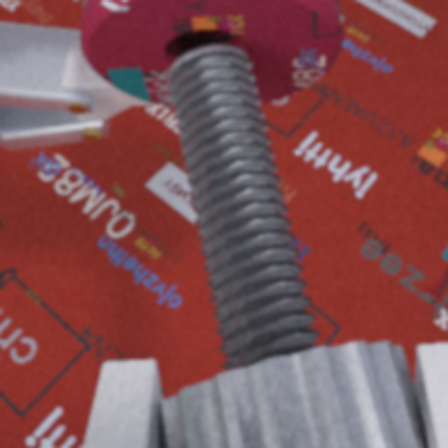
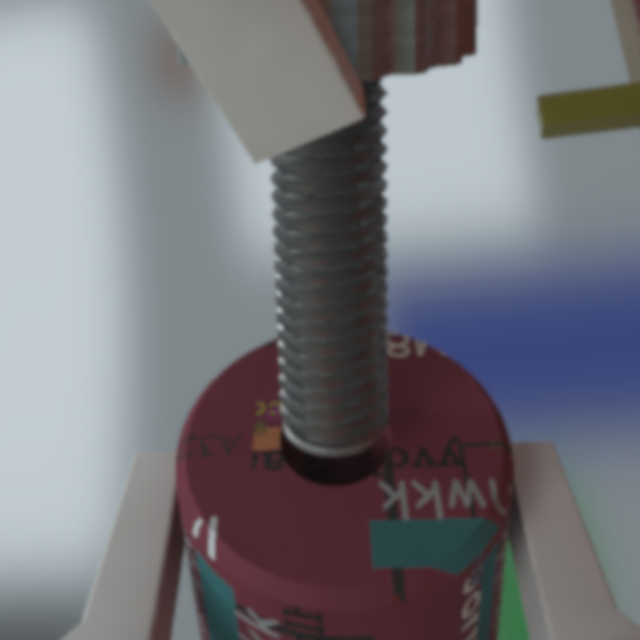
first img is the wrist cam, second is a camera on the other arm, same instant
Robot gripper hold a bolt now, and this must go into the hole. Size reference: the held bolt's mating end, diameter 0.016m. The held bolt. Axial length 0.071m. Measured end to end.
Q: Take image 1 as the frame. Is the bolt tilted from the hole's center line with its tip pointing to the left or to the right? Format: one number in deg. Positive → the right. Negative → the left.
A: -10.5
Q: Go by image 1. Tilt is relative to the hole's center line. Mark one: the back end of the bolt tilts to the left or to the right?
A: right
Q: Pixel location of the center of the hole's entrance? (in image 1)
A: (208, 52)
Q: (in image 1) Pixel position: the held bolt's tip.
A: (208, 66)
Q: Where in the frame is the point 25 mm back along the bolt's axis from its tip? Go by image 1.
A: (236, 190)
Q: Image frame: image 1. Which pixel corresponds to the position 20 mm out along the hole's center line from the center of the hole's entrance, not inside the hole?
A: (209, 150)
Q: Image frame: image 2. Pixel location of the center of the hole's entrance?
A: (335, 437)
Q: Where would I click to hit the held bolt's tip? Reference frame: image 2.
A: (334, 422)
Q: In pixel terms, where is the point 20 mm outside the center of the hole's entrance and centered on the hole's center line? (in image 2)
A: (331, 332)
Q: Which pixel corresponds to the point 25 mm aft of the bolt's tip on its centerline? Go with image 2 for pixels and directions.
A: (331, 266)
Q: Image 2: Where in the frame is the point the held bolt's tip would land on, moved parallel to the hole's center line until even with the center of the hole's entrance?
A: (335, 437)
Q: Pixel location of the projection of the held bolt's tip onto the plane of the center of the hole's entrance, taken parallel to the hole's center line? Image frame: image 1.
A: (208, 52)
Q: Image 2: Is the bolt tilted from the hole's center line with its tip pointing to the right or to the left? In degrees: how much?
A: 0.7° left
